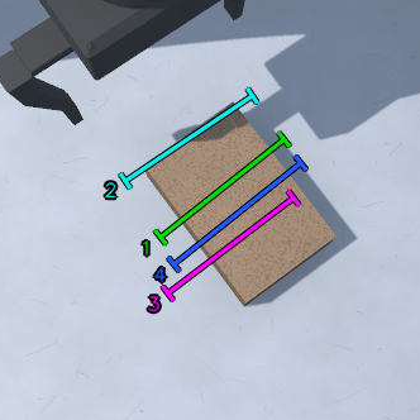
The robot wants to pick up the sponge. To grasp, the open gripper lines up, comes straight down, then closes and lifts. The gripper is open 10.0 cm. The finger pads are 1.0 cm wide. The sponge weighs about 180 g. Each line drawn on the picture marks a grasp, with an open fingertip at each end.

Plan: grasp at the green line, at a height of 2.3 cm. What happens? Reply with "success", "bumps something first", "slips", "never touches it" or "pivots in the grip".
success
